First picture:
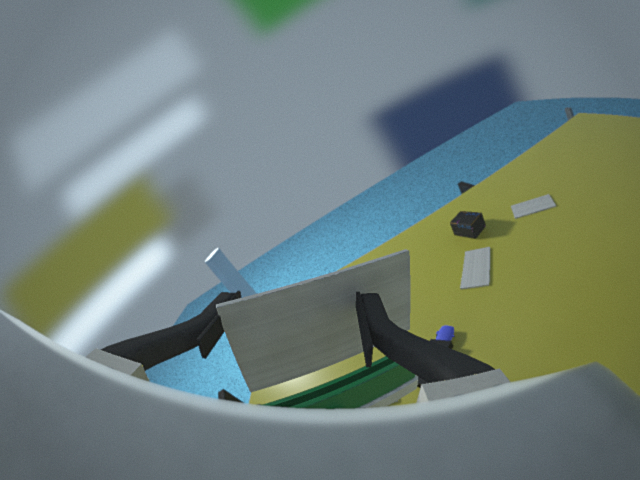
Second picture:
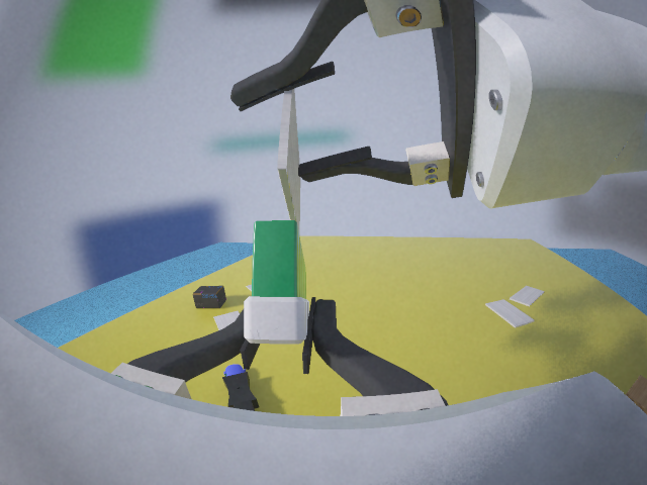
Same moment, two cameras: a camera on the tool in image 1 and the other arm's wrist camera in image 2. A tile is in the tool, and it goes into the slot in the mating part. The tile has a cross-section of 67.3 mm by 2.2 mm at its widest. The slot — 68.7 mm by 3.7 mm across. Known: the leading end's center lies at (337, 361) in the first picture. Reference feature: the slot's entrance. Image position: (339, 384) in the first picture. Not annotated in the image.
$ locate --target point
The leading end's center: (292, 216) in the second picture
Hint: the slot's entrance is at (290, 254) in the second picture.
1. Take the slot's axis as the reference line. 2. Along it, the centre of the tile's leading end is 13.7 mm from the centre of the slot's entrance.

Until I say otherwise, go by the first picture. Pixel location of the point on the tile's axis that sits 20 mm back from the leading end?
(330, 317)
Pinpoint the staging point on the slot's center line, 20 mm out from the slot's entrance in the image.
(333, 348)
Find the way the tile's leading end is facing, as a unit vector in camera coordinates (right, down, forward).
[0.14, 0.96, 0.25]
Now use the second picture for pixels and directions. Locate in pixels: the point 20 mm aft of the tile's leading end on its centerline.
(293, 167)
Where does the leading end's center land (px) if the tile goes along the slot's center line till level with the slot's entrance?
(291, 254)
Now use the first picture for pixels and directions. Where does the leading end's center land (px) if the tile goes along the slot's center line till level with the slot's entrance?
(340, 384)
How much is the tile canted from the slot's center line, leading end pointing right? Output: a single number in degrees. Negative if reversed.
0
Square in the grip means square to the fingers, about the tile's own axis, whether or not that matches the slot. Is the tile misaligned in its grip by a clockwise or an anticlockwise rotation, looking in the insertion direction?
Anticlockwise
